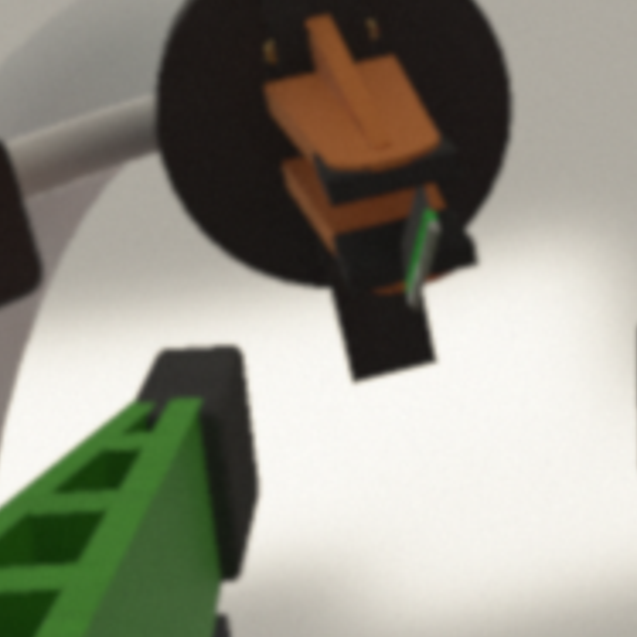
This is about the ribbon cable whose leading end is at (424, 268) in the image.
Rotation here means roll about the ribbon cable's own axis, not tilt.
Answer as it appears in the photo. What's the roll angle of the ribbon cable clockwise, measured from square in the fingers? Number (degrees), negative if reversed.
+25
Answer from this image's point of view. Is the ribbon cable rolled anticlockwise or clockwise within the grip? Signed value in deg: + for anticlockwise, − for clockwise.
-25
